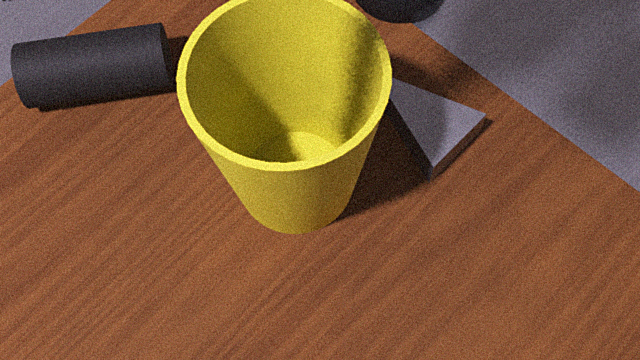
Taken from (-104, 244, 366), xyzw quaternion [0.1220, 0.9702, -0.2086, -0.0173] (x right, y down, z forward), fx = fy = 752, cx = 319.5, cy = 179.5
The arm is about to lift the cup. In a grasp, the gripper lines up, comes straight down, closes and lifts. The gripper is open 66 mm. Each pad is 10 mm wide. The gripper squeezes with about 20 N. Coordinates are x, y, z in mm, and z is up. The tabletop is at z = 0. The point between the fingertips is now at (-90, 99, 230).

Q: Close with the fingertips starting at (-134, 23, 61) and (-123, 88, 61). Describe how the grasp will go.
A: It's held firmly, and lifts cleanly.
